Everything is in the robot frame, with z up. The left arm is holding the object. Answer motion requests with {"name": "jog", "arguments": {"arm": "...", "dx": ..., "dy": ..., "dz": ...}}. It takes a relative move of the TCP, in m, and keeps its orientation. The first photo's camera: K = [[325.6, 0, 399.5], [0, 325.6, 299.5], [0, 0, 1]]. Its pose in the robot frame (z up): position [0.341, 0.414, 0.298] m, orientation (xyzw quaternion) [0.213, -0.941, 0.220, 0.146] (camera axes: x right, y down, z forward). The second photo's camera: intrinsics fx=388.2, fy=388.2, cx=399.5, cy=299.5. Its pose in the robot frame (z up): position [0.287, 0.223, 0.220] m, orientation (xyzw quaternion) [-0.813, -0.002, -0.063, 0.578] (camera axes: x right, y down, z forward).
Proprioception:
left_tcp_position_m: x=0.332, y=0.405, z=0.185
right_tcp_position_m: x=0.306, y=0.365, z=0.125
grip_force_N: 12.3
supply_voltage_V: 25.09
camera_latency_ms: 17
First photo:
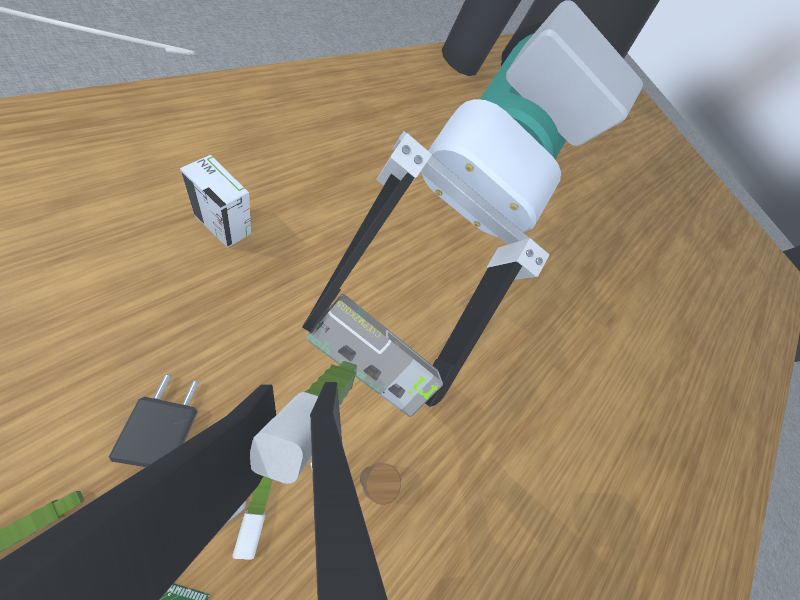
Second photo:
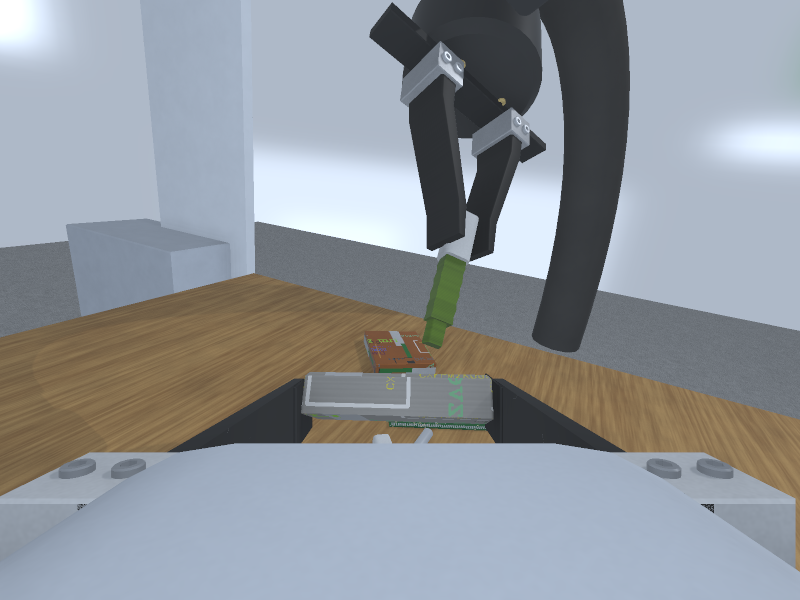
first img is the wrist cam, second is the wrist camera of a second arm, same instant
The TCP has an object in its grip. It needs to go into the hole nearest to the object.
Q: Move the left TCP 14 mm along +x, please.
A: {"name": "jog", "arguments": {"arm": "left", "dx": 0.014, "dy": 0.000, "dz": 0.000}}
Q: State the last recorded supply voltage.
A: 25.09 V
